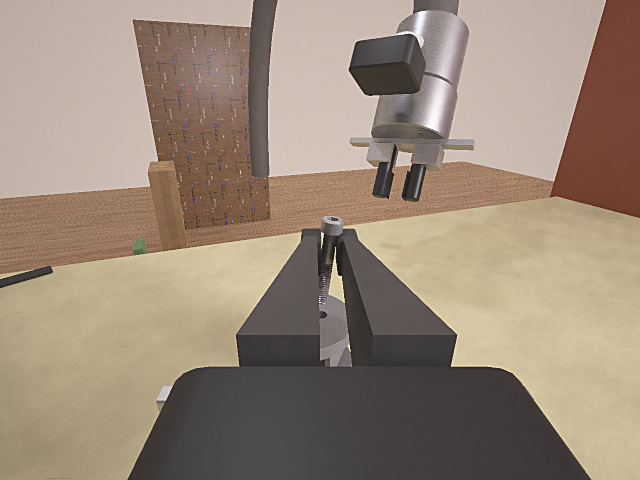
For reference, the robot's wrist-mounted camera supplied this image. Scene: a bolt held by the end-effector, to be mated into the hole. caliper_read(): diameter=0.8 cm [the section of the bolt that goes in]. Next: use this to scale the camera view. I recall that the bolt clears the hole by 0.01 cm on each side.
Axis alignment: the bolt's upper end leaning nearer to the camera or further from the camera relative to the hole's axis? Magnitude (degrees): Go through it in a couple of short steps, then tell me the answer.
If it were straight, the bolt would be seen about 57° from end-on
It's seen about 58° from end-on
Its upper end leans 58 - 57 = 1° further from the camera, so its tip points nearer to the camera
Answer: further, 1°
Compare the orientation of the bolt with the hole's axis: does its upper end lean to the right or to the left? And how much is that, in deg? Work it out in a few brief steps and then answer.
Tip at [320, 301]
50 mm back along its center line: [332, 224]
If it were straight, that would be at [321, 223]
The difference has a component of 10.6 px to the right
At about 1.81 px/mm, that's 10.6 / 1.81 = 5.9 mm
Its upper end leans asin(5.9 / 50) = 7° that way, so its tip points to the left
Answer: right, 7°
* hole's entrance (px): [320, 314]
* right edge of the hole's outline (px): [327, 314]
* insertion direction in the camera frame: [0.00, 0.91, 0.41]
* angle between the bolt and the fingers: 90°
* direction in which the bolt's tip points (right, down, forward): [-0.12, 0.91, 0.40]
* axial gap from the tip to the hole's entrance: 10.1 mm
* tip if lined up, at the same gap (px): [320, 301]
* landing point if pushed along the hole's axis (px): [320, 314]
